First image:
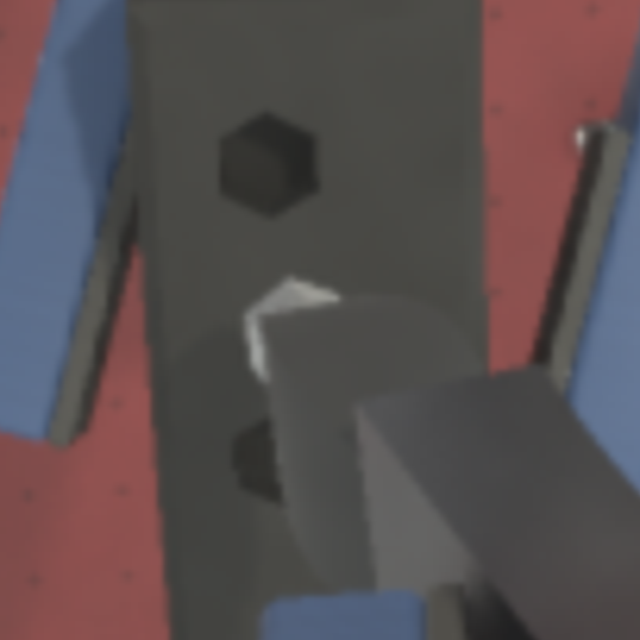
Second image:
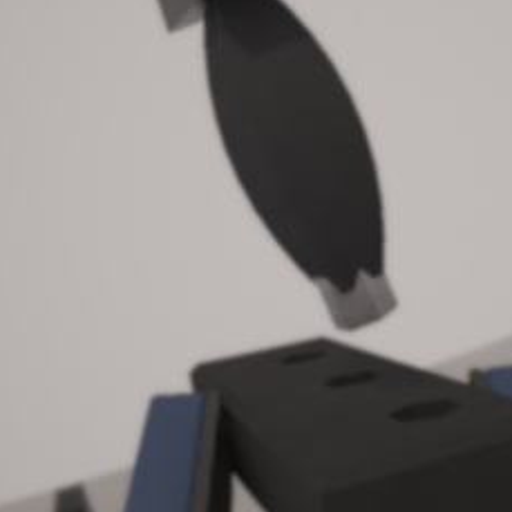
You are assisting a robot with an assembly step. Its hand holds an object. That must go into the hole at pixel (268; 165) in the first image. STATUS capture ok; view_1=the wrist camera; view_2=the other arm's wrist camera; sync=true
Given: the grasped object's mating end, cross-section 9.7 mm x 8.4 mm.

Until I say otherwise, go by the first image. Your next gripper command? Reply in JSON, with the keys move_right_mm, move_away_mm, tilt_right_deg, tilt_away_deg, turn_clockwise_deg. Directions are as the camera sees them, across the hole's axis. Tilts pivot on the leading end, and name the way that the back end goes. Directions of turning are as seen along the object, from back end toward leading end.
{"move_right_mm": -2.4, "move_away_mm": -11.2, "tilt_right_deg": -14, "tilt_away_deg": 2, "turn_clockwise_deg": 4}
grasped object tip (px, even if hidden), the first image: (294, 328)
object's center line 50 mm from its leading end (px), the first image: (469, 560)
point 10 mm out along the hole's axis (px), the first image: (267, 199)
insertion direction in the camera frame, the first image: [-0.14, -0.24, 0.96]
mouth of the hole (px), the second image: (424, 410)
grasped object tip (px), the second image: (367, 318)
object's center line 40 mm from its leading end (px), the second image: (257, 57)
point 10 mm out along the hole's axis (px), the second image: (412, 338)
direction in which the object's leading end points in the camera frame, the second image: [0.39, 0.92, 0.10]
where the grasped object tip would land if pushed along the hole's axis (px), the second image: (381, 400)
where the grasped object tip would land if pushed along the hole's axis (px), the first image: (293, 280)
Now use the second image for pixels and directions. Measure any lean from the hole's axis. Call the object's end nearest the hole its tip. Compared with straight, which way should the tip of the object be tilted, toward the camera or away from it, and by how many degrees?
Toward the camera, 6°
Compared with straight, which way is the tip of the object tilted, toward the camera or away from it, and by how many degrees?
Away from the camera, 6°
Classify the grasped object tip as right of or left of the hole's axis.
left
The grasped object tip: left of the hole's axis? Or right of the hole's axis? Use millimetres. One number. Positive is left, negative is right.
+6
